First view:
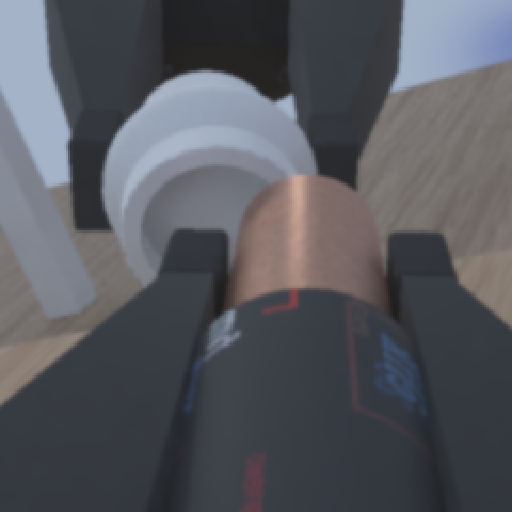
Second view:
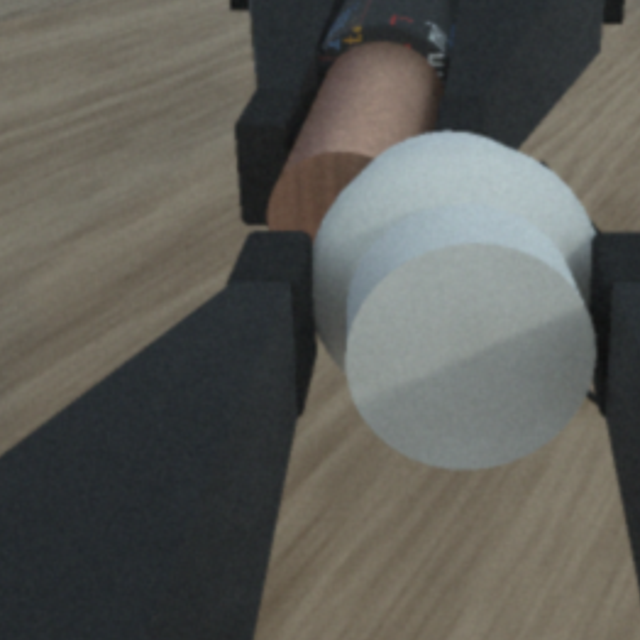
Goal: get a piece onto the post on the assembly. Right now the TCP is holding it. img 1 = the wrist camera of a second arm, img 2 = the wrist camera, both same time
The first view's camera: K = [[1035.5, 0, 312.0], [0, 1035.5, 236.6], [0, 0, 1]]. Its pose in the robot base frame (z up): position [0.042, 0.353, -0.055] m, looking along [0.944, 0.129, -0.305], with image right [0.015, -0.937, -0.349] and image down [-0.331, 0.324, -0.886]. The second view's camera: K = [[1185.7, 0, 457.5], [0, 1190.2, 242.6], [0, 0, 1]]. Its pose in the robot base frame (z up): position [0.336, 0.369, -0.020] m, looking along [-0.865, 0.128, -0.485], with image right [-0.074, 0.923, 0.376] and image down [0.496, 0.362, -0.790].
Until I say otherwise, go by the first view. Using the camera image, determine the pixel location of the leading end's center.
[216, 233]
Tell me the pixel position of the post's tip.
[308, 242]
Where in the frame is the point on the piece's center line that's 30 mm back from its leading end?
[208, 156]
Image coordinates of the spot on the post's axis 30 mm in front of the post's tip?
[308, 180]
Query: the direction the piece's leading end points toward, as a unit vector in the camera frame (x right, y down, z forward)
[0.13, 0.47, -0.87]
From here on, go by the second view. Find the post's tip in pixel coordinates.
[345, 223]
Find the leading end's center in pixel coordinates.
[446, 236]
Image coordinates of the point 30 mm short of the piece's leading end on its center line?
[465, 330]
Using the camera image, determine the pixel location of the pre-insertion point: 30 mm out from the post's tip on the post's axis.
[308, 339]
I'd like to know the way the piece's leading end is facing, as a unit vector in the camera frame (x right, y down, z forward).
[-0.08, -0.36, 0.93]
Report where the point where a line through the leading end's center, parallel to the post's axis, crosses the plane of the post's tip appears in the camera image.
[448, 227]
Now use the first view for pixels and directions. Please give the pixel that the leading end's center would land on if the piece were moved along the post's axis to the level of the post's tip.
[215, 240]
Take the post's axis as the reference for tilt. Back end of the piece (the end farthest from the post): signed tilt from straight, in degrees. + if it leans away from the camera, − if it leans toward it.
-5.8°
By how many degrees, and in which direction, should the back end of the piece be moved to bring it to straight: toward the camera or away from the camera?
5.8°, away from the camera
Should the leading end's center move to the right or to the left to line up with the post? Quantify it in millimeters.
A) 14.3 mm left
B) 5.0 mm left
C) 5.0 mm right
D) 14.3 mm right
D
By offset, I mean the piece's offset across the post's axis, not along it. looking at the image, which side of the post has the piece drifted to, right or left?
left
